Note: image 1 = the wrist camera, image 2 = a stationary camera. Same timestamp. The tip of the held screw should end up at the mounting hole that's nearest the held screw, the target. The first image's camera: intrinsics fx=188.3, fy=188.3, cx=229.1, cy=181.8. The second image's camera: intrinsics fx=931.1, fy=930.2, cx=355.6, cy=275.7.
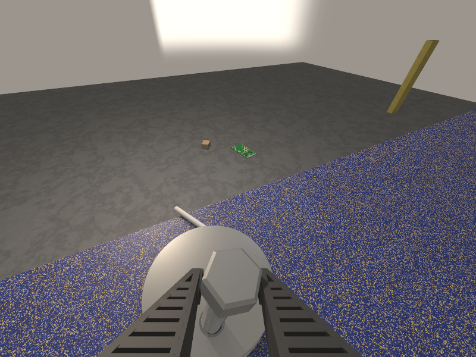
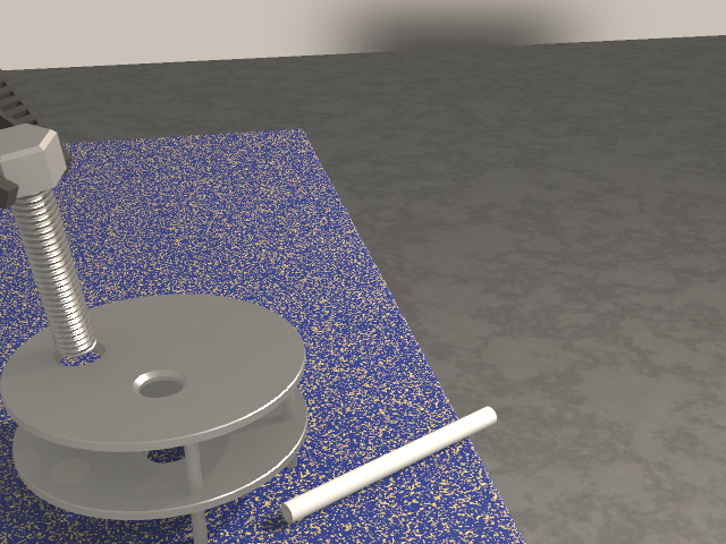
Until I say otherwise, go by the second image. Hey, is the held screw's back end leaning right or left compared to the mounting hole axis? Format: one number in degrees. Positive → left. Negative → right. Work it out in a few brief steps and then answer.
Tip at [77, 345]
50 mm back along its center line: [44, 238]
If it were straight, that would be at [59, 228]
The difference has a component of 16.2 px left
At about 2.84 px/mm, that's 16.2 / 2.84 = 5.7 mm
Its back end leans asin(5.7 / 50) = 7° that way, so its tip points right
Answer: 7
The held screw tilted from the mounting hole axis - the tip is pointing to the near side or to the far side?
far side
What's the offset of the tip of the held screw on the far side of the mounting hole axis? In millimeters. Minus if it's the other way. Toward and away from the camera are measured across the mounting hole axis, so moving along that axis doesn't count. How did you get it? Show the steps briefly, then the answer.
The second image: tip at [77, 345], mounting hole at [79, 353]
The first image: tip at [211, 321], mounting hole at [212, 320]
Let g be the gap along the axis, d the offset away from the second image's camera, and s the offset to the right in the second image
s ≈ -0.4 mm
In the second image it looks 3.1 mm out along the axis: 0.89 g + 0.46 d = 3.1
In the first image it looks -0.7 mm across the axis (right is positive): -0.97 d - 0.26 s = -0.7
Solving: g = 3.1 mm, d = 0.8 mm
Answer: 0.8
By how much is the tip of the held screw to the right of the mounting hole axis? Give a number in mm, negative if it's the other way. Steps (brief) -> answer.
Tip at [77, 345], mounting hole at [79, 353]
Gap along the axis ≈ 3.0 mm
Pushed straight in, it lands at [78, 352]
Its miss has a component of 1.0 px left
Scale that way ≈ 2.64 px/mm
Offset = 1.0 / 2.64 = 0.4 mm
Answer: -0.4
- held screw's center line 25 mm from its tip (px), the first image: [215, 312]
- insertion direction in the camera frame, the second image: [0.01, 0.91, 0.41]
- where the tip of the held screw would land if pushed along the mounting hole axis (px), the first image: [211, 322]
